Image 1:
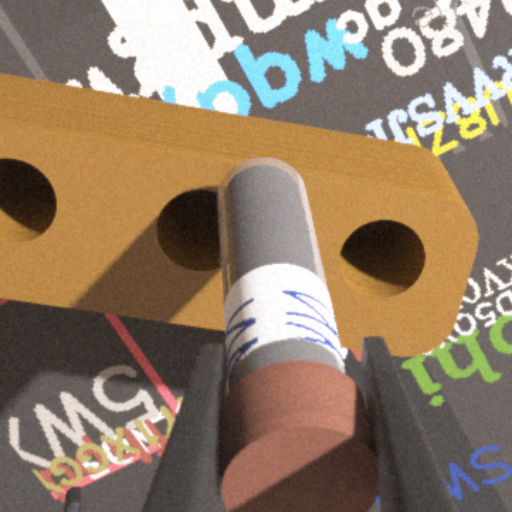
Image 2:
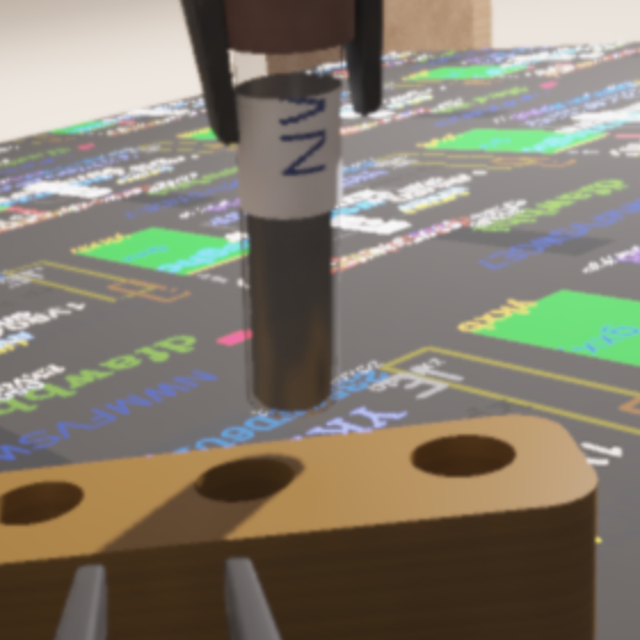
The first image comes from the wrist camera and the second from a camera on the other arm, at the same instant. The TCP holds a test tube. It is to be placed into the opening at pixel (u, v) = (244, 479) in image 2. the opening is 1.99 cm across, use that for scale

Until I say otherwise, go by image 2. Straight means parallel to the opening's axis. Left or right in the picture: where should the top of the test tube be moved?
Left
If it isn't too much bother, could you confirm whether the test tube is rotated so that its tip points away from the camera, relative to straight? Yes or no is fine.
Yes
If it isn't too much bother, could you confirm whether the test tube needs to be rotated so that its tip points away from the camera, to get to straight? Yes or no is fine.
No
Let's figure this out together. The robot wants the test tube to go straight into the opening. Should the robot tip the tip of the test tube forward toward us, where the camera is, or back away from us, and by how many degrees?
Forward toward us, 8 degrees.
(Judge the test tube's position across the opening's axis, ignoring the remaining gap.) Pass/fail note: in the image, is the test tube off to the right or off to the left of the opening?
Off to the right
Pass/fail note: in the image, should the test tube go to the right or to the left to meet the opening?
To the left
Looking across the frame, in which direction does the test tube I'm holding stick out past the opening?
To the right.
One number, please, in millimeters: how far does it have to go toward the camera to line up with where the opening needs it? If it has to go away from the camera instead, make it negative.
+14.4 mm
